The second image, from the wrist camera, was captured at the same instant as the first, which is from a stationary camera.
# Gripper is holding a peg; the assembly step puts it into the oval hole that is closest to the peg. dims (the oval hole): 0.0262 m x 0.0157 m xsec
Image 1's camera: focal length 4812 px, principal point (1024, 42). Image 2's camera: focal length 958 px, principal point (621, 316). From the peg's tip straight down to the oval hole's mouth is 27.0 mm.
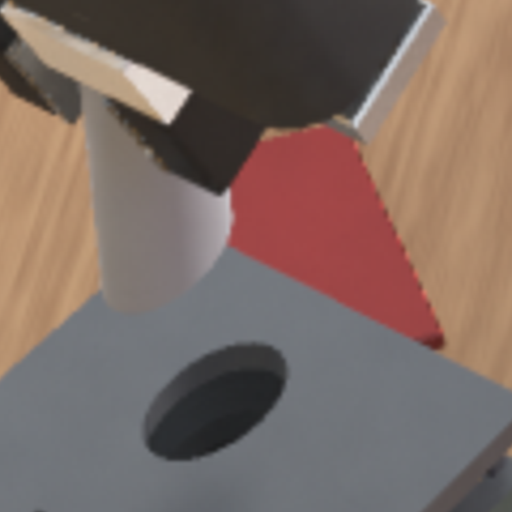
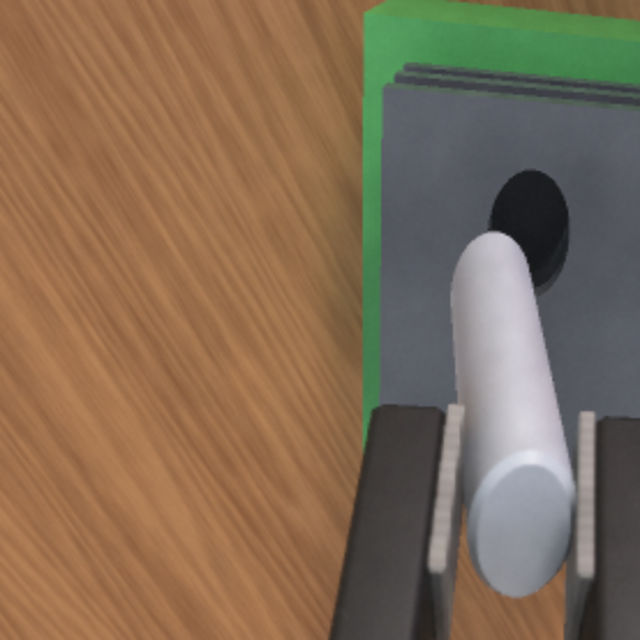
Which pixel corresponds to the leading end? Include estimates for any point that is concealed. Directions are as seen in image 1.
(167, 255)
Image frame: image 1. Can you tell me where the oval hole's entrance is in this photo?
(215, 400)
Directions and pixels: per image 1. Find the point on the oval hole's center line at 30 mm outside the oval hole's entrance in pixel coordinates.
(203, 251)
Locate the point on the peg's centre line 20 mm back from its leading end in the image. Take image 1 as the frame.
(160, 174)
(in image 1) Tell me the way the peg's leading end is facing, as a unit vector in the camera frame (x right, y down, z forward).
[-0.09, 0.59, 0.80]
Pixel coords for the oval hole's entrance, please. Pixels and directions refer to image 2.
(528, 236)
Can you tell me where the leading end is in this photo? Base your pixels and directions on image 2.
(490, 292)
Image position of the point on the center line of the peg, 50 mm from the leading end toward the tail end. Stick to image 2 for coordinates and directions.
(519, 500)
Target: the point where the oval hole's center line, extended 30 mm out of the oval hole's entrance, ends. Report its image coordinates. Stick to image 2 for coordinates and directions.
(524, 294)
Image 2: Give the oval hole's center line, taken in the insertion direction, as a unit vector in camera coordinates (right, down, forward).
[-0.06, -0.39, 0.92]
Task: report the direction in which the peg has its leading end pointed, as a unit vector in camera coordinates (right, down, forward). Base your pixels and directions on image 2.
[-0.18, -0.53, 0.83]
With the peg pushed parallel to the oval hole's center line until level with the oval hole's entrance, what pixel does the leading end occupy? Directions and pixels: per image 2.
(499, 240)
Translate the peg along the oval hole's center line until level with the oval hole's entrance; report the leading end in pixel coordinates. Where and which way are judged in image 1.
(179, 390)
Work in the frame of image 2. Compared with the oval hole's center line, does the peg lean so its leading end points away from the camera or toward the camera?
Toward
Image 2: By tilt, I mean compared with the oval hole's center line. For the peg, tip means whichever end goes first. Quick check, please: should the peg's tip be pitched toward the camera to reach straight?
No
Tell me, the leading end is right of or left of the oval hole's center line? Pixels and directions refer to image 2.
Left
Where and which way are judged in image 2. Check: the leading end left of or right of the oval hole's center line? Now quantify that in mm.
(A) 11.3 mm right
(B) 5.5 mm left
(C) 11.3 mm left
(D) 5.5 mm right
B
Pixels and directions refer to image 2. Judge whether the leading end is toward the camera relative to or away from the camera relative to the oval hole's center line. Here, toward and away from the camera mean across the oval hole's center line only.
Away
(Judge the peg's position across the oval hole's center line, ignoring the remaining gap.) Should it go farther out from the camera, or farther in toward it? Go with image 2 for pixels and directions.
Farther in toward the camera, 1.6 mm.
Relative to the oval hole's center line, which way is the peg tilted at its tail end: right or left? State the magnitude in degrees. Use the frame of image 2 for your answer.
Right, 8°
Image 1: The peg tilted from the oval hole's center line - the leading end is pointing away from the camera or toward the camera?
Away
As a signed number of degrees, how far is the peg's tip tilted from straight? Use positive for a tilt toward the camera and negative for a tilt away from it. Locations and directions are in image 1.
-12°
